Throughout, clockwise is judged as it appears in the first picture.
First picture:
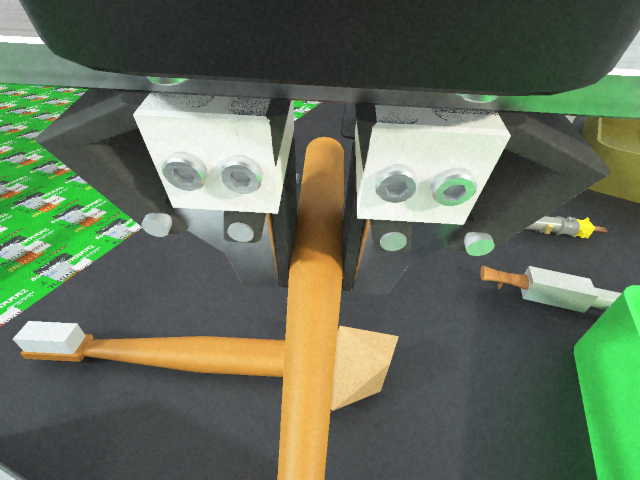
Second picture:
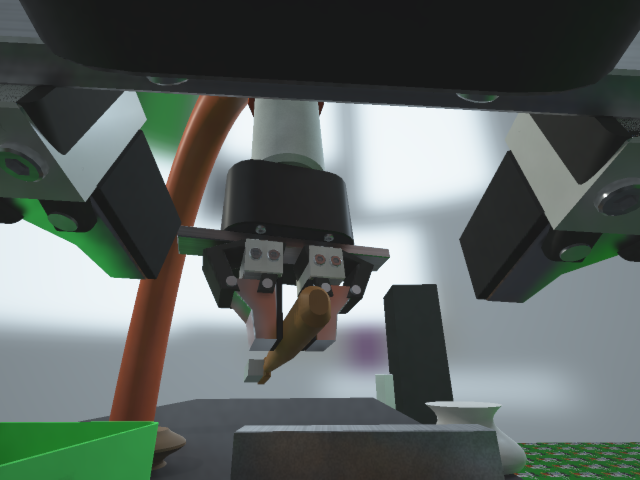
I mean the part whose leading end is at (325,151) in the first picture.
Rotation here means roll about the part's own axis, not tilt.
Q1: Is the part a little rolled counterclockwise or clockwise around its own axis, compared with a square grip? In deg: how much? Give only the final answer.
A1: 2 deg counterclockwise
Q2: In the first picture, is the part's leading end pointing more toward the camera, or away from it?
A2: away
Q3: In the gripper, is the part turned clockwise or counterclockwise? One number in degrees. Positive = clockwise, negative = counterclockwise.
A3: -2
